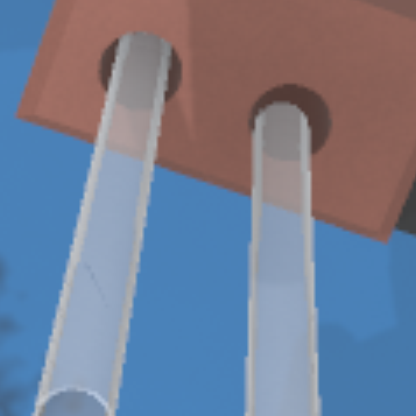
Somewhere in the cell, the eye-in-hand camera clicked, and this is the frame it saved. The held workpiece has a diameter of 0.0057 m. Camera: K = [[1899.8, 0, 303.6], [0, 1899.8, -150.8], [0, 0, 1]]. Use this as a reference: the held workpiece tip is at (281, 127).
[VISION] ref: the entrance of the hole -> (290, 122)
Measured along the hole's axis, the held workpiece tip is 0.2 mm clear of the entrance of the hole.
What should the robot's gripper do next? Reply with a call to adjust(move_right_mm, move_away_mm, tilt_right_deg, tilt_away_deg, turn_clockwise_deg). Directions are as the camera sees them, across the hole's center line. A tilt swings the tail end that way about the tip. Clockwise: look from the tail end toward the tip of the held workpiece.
adjust(0.9, -0.5, 0, 0, 0)
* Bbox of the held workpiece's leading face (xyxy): [254, 102, 308, 152]
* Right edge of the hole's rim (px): (331, 122)
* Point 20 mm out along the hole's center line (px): (291, 205)
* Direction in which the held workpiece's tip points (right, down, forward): [-0.01, -0.25, 0.97]
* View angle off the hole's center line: 23.0°
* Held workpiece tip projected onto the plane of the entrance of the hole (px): (281, 127)
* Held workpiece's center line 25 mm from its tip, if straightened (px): (281, 234)
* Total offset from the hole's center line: 1.0 mm
